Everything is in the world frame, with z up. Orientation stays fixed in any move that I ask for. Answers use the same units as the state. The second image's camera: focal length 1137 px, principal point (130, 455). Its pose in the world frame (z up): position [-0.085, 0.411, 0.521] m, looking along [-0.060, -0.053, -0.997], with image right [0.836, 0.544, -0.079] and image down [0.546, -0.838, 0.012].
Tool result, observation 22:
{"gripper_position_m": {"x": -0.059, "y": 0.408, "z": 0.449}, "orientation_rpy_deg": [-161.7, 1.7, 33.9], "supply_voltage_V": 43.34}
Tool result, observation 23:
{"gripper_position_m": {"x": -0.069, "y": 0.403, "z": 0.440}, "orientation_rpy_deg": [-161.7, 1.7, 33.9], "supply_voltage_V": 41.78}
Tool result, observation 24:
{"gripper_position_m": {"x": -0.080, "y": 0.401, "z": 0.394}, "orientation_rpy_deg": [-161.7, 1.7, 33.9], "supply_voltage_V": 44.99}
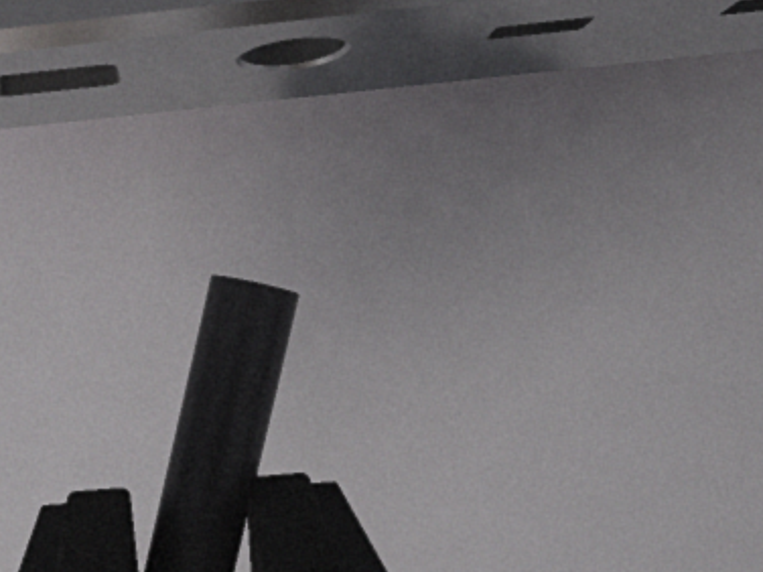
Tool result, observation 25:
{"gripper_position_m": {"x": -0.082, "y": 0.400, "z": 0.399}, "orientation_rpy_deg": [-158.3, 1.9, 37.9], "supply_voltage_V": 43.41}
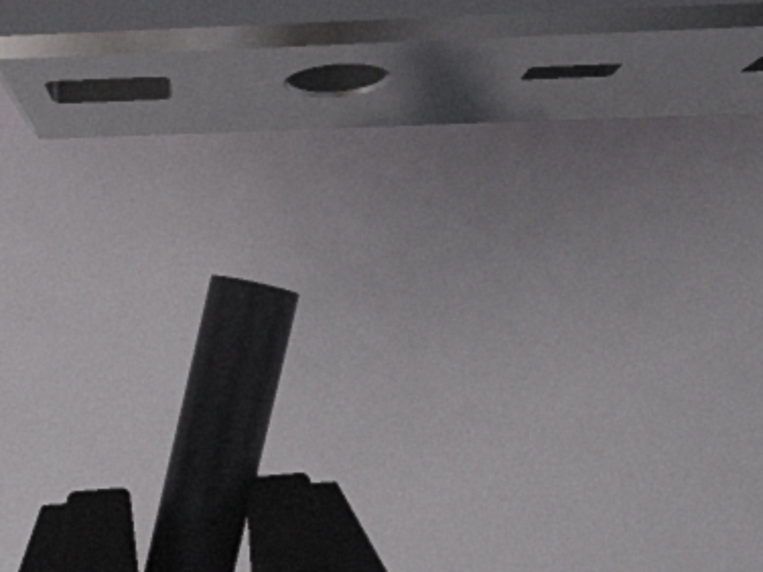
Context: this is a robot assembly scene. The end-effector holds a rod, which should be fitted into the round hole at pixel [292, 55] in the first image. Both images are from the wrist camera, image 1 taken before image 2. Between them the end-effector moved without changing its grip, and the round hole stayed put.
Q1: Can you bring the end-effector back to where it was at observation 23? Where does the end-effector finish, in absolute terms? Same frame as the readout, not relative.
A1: {"x": -0.069, "y": 0.403, "z": 0.440}
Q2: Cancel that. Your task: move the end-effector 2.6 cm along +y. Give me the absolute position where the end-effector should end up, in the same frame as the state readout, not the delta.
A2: {"x": -0.082, "y": 0.426, "z": 0.399}
